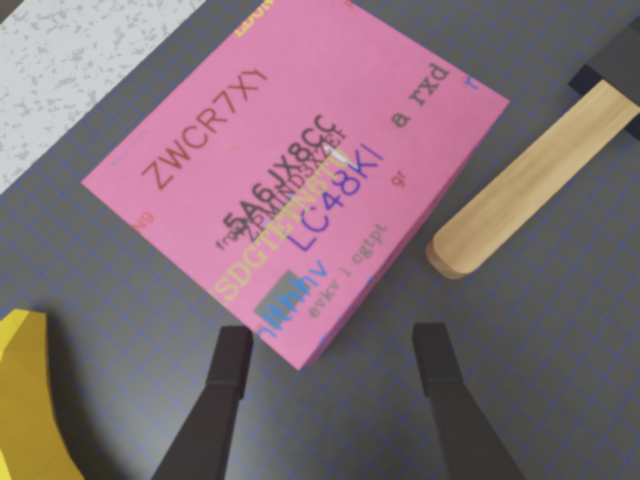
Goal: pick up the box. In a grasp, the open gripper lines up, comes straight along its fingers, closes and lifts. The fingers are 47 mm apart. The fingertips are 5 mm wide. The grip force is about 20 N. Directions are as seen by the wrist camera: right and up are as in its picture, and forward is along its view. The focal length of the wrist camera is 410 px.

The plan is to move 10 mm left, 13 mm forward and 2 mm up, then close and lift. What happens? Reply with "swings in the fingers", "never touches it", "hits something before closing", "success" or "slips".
slips
